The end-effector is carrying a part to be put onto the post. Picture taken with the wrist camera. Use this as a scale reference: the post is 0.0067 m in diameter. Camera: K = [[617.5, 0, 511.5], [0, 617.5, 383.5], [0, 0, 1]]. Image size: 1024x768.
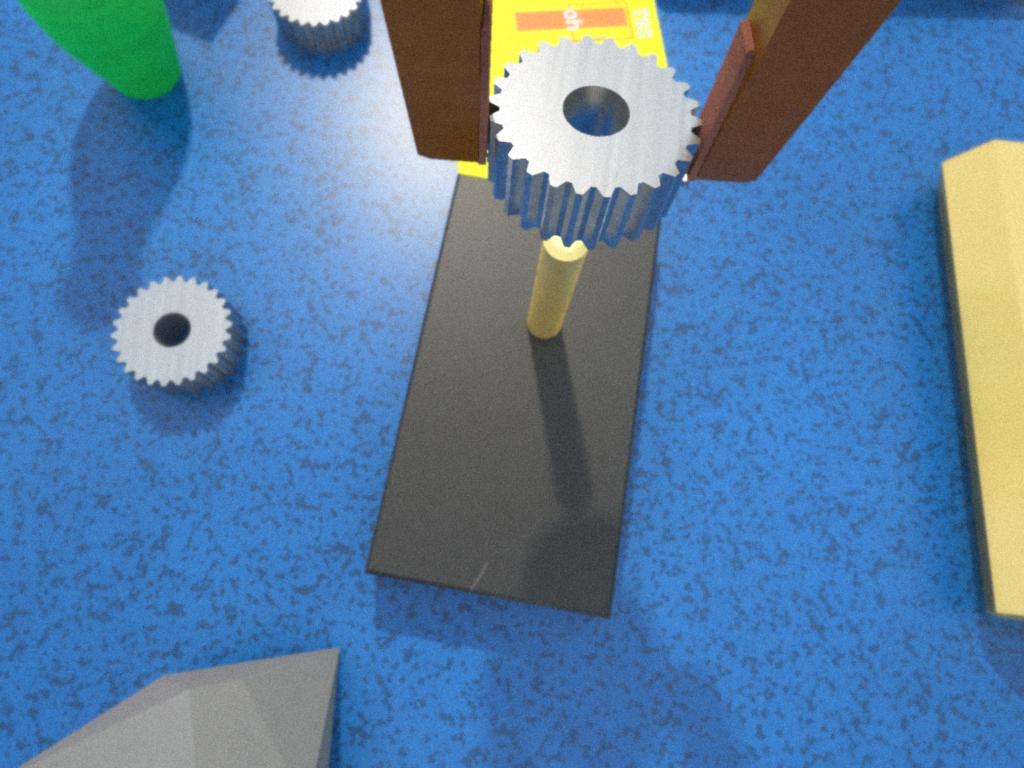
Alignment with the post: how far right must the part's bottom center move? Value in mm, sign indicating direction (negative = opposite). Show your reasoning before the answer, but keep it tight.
Bottom at (582, 170), post at (567, 236)
Gap along the axis ≈ 15.2 mm
Pushed straight on, it lands at (565, 233)
Its miss has a component of 2.5 px left
Scale that way ≈ 6.95 px/mm
Offset = 2.5 / 6.95 = 0.4 mm
=> 0.4

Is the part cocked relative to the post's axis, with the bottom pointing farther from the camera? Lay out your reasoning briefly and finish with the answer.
If it were straight, the part would be seen about 36° from end-on
It's seen about 43° from end-on
Its tail end leans 43 - 36 = 7° farther from the camera, so its bottom points closer to the camera
=> No

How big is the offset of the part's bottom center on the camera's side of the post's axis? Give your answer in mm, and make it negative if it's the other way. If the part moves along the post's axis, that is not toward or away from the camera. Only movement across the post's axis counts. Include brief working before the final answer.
Bottom at (582, 170), post at (567, 236)
Gap along the axis ≈ 15.2 mm
Pushed straight on, it lands at (565, 233)
Its miss has a component of 2.9 px farther from the camera
Scale that way ≈ 6.22 px/mm
Offset = 2.9 / 6.22 = 0.5 mm
=> -0.5

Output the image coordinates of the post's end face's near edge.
(563, 251)

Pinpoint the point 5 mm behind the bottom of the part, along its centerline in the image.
(589, 138)

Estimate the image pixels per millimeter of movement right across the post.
7.0

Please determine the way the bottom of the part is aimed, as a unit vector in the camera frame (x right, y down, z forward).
[-0.06, 0.39, 0.92]

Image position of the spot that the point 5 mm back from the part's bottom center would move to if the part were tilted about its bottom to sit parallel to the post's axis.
(589, 143)
